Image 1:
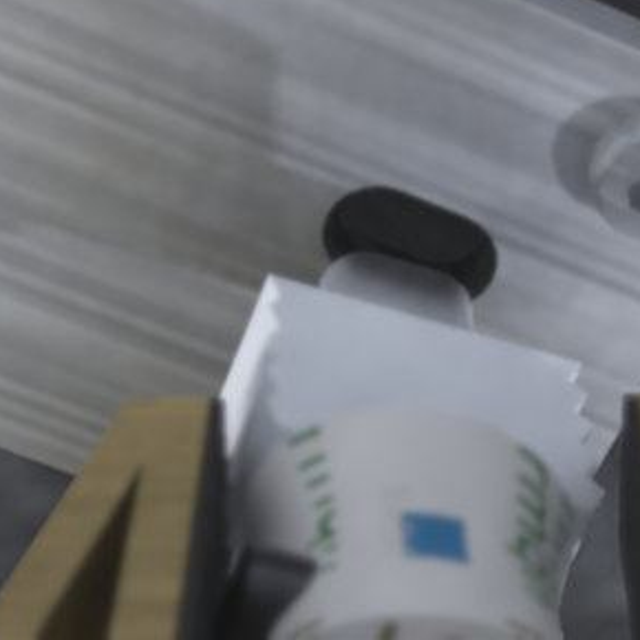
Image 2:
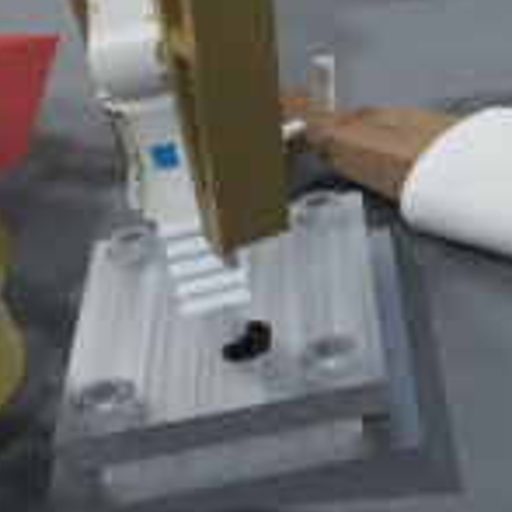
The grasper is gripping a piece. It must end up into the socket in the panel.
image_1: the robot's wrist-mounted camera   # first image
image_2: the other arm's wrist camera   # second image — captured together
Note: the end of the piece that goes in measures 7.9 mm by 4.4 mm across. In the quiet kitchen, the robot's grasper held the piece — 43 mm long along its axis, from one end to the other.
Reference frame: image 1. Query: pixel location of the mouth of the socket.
(410, 248)
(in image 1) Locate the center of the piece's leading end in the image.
(394, 296)
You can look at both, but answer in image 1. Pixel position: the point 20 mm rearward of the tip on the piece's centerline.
(411, 558)
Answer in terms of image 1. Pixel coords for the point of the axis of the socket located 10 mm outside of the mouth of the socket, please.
(407, 356)
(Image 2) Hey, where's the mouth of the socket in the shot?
(246, 340)
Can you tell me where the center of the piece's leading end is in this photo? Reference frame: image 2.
(226, 327)
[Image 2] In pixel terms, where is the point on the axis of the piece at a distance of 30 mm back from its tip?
(159, 87)
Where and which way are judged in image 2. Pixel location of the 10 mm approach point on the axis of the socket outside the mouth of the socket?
(226, 263)
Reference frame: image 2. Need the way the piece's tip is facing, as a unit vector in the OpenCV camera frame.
[0.16, 0.85, 0.51]
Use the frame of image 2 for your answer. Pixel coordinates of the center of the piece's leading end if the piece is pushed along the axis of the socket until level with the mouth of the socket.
(230, 343)
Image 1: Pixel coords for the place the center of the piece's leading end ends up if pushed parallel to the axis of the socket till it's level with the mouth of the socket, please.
(395, 274)
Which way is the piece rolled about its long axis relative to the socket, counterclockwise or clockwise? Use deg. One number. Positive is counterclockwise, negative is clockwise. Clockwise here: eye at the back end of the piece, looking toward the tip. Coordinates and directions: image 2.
+5
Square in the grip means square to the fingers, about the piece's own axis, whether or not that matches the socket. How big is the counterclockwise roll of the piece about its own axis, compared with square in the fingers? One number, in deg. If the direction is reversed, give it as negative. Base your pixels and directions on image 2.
-21
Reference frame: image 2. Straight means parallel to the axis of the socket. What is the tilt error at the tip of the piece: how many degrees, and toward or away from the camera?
3° away from the camera
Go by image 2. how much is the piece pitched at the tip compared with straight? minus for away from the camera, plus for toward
-3°
